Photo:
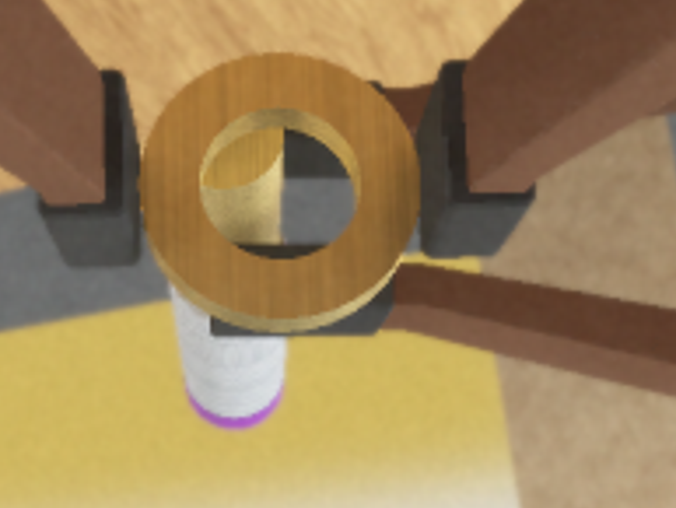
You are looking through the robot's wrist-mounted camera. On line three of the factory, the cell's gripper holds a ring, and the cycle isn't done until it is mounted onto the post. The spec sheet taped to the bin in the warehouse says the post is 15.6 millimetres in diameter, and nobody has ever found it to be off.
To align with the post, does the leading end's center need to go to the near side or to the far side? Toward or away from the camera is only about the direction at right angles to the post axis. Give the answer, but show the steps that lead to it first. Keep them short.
Leading end at (277, 200), post at (223, 132)
Gap along the axis ≈ 4.2 mm
Pushed straight on, it lands at (276, 212)
Its miss has a component of 80.3 px to the near side
Scale that way ≈ 7.33 px/mm
Offset = 80.3 / 7.33 = 11.0 mm
Final answer: far side
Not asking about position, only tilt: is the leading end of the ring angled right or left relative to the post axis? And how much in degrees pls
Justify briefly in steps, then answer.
Leading end at (277, 200)
10 mm back along its center line: (281, 172)
If it were straight, that would be at (278, 171)
The difference has a component of 3.2 px right
At about 8.47 px/mm, that's 3.2 / 8.47 = 0.4 mm
Its rear end leans asin(0.4 / 10) = 2° that way, so its leading end points left
Final answer: left, 2 degrees
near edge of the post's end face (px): (223, 188)
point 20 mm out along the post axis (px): (220, 65)
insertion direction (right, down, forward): [0.03, 0.27, 0.96]
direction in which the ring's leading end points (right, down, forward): [-0.01, 0.26, 0.97]
